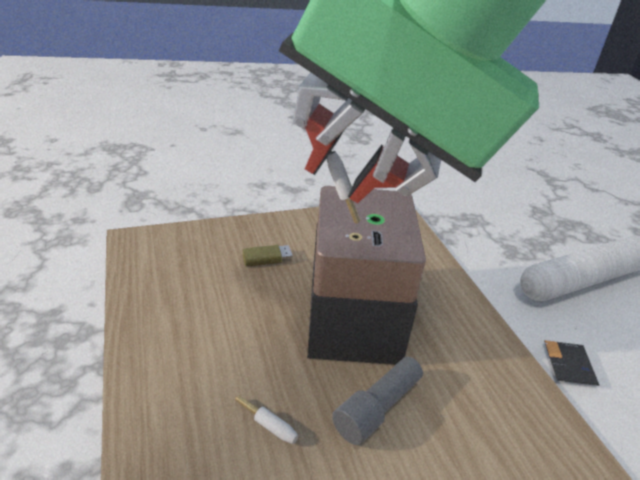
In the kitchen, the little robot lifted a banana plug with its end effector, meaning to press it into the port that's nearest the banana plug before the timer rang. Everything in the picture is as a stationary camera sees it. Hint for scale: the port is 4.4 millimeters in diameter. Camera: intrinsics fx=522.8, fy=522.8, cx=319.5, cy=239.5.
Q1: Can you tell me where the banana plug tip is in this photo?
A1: (357,222)
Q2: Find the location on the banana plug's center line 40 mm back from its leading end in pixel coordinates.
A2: (334,161)
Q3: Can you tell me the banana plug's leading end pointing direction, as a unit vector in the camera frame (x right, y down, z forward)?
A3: [0.36, 0.83, 0.42]
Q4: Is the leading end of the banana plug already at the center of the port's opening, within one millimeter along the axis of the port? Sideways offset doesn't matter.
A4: No
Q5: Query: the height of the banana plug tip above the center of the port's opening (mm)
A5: 10.6 mm
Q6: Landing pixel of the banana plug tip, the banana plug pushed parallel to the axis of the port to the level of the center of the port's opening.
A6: (355,236)
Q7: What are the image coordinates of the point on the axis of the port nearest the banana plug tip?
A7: (357,222)
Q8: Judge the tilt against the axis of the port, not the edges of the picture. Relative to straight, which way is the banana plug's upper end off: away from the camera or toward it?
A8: Its upper end is off away from the camera.
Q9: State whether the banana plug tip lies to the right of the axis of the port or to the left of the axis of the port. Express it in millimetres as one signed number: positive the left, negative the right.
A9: 0.0
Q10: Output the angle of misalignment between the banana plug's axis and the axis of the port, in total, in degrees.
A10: 27°
